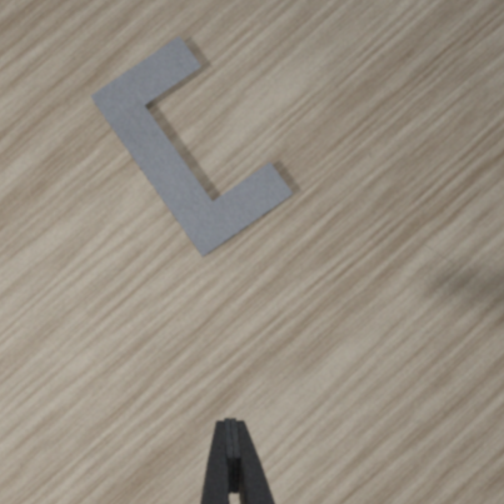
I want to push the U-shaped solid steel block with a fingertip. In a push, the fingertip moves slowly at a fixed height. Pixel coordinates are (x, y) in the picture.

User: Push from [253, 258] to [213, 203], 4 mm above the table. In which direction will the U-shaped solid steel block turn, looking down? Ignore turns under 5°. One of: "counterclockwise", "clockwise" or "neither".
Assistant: neither
